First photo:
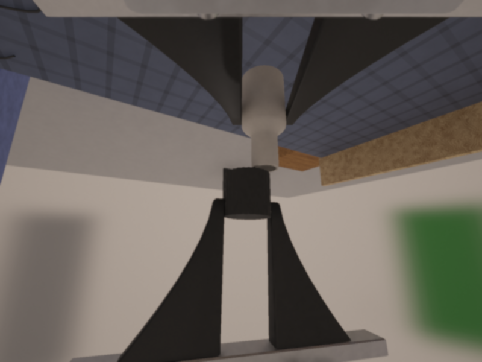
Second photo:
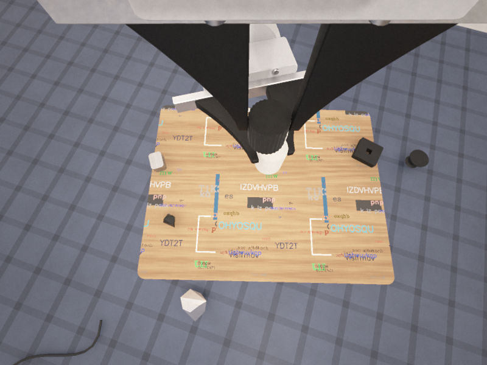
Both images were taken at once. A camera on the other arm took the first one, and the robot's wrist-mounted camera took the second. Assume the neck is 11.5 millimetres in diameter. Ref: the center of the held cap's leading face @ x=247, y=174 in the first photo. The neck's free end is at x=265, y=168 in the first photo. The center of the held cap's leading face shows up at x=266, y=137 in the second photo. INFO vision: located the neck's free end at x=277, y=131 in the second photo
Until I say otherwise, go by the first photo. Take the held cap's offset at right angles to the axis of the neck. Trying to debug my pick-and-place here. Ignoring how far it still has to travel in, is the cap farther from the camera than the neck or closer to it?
Farther
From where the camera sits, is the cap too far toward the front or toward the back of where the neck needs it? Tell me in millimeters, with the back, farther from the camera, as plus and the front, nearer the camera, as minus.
+2.4 mm
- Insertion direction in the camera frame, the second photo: [-0.01, 0.28, 0.96]
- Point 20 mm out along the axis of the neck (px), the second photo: x=284, y=109
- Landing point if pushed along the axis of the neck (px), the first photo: x=247, y=170
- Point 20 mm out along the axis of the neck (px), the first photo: x=266, y=216
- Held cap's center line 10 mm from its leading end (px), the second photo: x=268, y=127
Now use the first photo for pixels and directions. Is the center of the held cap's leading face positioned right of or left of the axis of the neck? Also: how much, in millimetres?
Left, 7.6 mm
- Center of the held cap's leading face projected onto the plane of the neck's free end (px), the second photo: x=265, y=139
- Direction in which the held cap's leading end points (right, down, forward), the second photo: [0.01, 0.30, 0.95]
